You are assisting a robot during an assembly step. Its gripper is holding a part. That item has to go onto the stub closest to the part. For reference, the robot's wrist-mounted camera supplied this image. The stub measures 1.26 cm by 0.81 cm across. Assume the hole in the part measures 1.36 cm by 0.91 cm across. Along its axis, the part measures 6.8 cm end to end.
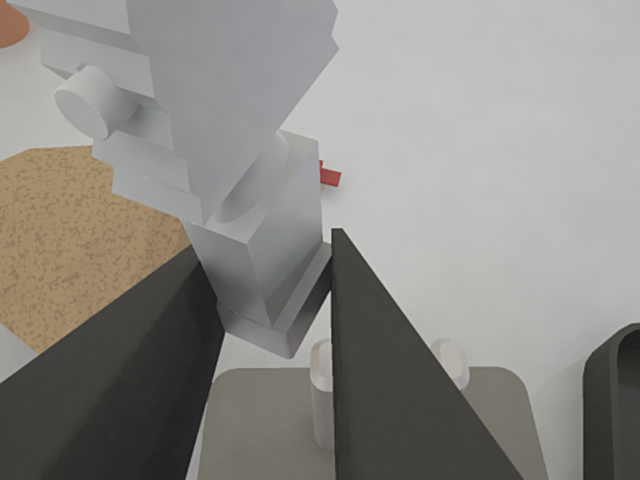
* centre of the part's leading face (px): (281, 303)
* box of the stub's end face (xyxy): [319, 342, 338, 378]
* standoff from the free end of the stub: 24 mm
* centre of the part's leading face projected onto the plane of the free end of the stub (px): (289, 358)
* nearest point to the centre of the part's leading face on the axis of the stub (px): (328, 305)

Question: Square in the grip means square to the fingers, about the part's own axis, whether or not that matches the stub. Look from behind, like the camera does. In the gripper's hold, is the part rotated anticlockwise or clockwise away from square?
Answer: It's rotated clockwise by 26 degrees.

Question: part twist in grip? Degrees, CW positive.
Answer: +26°

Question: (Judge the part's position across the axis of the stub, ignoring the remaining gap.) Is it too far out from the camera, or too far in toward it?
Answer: Too far out from the camera, 1 mm.

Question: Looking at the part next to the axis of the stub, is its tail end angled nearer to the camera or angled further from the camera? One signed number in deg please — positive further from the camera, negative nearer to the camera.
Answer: 0

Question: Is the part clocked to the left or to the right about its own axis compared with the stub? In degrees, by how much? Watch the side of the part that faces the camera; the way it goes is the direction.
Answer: left, 26 degrees

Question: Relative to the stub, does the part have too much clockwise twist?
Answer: Yes.

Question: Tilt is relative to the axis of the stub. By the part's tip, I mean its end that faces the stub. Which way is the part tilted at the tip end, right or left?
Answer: Right

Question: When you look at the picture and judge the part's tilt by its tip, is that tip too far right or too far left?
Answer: The tip is too far right.
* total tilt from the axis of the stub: 2 degrees
